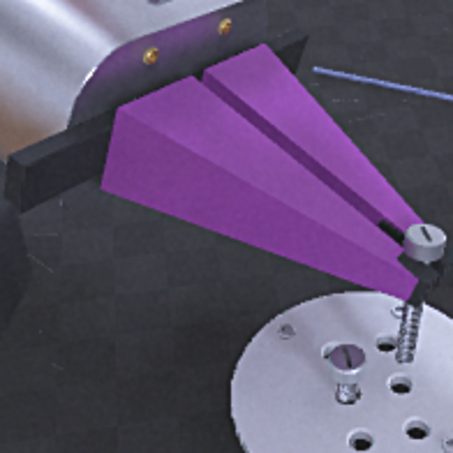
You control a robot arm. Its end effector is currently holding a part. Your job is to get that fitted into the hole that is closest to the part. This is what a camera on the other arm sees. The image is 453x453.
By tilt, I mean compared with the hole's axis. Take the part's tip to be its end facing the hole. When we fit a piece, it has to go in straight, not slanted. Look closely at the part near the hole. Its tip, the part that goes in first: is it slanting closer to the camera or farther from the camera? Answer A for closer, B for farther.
A

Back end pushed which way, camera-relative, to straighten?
Toward the camera.

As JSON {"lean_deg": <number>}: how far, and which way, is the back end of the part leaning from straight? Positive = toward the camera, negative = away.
{"lean_deg": -11.8}

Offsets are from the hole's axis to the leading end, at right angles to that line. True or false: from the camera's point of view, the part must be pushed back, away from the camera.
False

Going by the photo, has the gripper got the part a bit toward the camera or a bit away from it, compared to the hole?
A bit away from the camera, 2.2 mm.

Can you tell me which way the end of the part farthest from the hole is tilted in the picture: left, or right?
Right

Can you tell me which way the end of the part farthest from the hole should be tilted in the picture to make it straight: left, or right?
Left

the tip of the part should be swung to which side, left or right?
right
